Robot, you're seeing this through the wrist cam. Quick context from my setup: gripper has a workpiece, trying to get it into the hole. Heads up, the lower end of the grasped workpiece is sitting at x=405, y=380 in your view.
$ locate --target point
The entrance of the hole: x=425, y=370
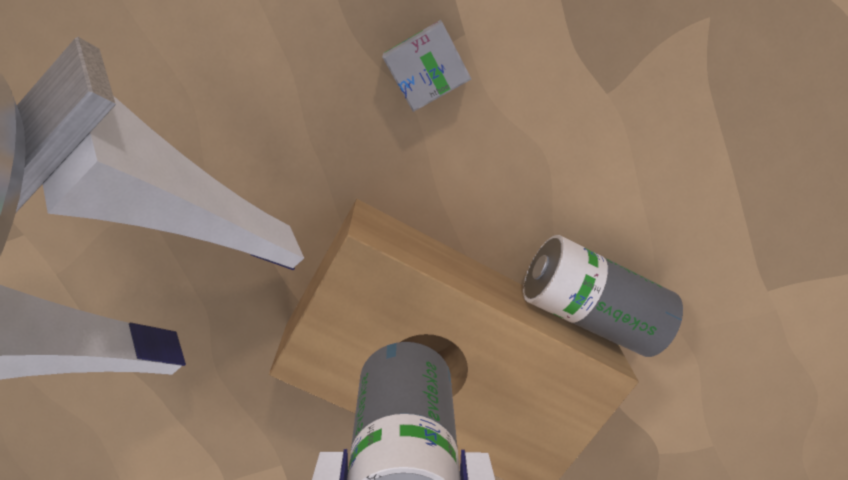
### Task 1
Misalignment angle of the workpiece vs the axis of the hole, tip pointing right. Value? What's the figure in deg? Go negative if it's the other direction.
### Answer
0
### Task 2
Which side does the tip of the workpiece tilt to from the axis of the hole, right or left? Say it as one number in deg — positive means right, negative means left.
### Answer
0
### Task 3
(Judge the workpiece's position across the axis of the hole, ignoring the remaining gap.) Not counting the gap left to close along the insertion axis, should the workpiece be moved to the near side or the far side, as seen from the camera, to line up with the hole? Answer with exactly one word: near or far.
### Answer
far
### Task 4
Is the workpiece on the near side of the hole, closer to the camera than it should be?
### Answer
Yes
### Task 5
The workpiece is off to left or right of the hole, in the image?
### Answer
Left
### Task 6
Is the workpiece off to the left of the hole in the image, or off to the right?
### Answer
It's off to the left.
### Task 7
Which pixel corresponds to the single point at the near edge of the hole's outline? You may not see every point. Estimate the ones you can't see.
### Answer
x=425, y=334
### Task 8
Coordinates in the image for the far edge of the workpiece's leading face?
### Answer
x=406, y=417
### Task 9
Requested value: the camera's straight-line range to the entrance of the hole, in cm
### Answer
22.2 cm
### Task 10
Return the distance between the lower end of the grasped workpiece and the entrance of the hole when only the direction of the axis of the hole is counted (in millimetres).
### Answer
28 mm
